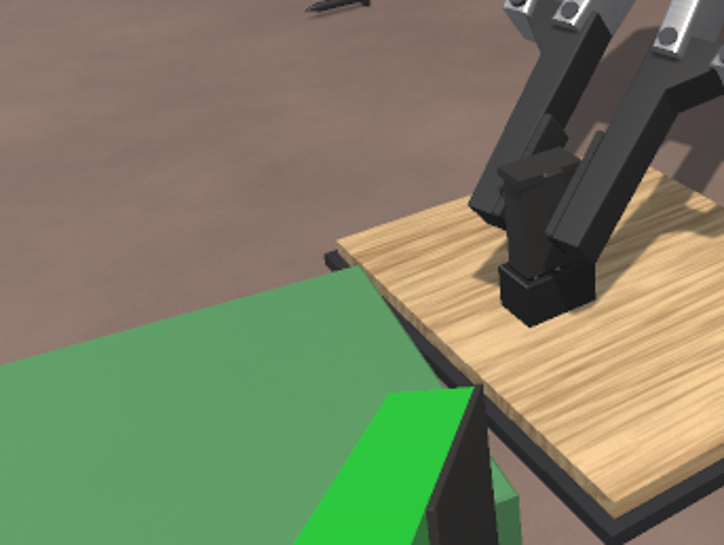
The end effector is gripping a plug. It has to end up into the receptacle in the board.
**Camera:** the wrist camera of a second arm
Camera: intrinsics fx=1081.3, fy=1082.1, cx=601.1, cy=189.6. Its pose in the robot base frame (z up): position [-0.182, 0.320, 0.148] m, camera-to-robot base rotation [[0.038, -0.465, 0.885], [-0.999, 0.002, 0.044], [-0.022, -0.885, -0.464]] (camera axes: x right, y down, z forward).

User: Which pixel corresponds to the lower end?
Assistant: (545,261)
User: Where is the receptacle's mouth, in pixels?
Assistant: (546,262)
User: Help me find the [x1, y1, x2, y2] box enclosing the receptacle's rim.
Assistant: [507, 243, 585, 282]
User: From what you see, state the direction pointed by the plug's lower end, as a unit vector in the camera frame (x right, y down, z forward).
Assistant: [0.02, 0.88, 0.47]
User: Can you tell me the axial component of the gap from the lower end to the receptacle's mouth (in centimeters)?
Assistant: 0.02
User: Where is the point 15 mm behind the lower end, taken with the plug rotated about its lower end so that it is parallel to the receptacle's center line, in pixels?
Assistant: (542,204)
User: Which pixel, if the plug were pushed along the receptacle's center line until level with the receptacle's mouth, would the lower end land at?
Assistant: (545,262)
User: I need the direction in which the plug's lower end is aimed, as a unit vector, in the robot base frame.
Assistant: [0.00, 0.00, -1.00]
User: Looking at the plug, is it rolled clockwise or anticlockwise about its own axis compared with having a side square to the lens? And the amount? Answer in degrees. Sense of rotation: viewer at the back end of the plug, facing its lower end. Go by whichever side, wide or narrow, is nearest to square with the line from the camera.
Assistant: 32 degrees anticlockwise
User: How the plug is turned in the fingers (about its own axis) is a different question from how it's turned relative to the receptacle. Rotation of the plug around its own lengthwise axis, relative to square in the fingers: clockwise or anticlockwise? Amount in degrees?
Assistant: 21 degrees clockwise
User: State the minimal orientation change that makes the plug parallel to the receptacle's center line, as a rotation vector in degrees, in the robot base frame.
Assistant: [0, 0, 0]
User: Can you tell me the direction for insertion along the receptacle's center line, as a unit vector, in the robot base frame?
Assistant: [0.00, 0.00, -1.00]
